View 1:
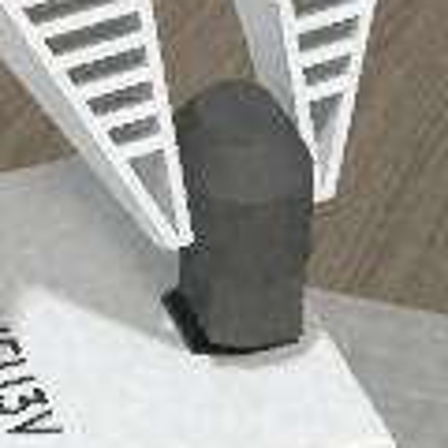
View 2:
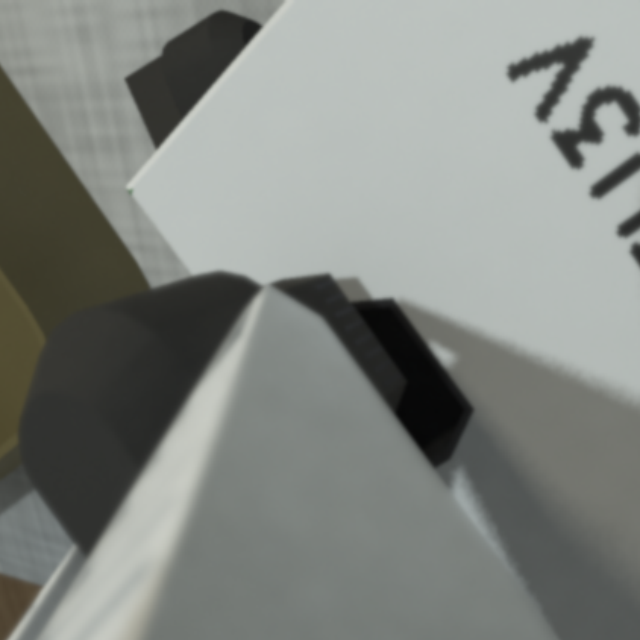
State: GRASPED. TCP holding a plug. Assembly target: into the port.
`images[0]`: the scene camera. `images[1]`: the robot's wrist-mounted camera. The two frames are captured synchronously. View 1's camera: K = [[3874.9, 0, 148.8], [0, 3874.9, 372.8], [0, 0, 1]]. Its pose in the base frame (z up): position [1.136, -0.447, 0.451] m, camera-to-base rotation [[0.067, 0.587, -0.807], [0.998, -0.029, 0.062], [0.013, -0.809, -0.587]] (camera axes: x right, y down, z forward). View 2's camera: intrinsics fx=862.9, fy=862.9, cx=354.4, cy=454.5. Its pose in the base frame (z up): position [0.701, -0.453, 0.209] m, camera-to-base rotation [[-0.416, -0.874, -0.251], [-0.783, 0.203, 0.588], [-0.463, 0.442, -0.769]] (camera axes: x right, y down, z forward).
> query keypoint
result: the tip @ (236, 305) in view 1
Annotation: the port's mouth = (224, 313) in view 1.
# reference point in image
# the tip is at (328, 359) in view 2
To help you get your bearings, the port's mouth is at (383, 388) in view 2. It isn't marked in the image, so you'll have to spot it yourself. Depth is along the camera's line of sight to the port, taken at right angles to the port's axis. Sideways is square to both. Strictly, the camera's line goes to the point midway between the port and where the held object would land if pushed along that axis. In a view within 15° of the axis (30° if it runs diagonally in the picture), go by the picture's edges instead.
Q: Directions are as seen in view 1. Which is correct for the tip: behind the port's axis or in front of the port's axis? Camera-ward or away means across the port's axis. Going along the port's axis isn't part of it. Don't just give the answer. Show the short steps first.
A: View 1: tip at (236, 305), port at (224, 313)
View 2: tip at (328, 359), port at (383, 388)
Let g be the gap along the axis, d the offset away from view 1's camera, and s the offset to the right in view 1
s ≈ 1.8 mm
In view 1 it looks 1.0 mm out along the axis: 0.8 g + 0.6 d = 1.0
In view 2 it looks -6.1 mm across the axis (down is positive): 0.92 d - 0.4 s = -6.1
Solving: g = 5.6 mm, d = -5.8 mm
Answer: In front
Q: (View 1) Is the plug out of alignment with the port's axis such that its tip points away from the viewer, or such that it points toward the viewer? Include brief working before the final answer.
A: If it were straight, the plug would be seen about 54° from end-on
It's seen about 50° from end-on
Its rear end leans 54 - 50 = 4° toward the viewer, so its tip points away from the viewer
Answer: Away
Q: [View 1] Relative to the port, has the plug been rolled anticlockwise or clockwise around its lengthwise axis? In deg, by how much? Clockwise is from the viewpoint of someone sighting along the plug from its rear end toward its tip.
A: 1 degree anticlockwise
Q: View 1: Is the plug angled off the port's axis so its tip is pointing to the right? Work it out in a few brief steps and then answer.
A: Tip at (236, 305)
30 mm back along its center line: (239, 137)
If it were straight, that would be at (225, 130)
The difference has a component of 13.4 px to the right
At about 7.31 px/mm, that's 13.4 / 7.31 = 1.8 mm
Its rear end leans asin(1.8 / 30) = 3° that way, so its tip points to the left
Answer: No
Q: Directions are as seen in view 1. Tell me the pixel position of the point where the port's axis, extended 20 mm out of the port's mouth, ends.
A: (217, 199)
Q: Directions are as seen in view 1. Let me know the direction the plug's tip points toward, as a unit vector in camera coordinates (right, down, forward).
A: [0.00, 0.75, 0.66]
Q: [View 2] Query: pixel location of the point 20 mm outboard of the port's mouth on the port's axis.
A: (300, 464)
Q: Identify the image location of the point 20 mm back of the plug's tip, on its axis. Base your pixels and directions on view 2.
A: (210, 423)
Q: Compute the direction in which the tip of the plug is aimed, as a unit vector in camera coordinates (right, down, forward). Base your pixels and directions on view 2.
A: [0.48, -0.36, 0.80]
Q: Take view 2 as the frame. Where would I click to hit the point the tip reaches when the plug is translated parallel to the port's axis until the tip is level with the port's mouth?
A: (350, 343)
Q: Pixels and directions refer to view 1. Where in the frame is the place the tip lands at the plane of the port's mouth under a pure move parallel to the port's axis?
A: (238, 337)
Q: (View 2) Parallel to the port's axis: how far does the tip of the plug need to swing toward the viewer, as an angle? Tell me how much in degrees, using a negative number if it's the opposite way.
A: -2
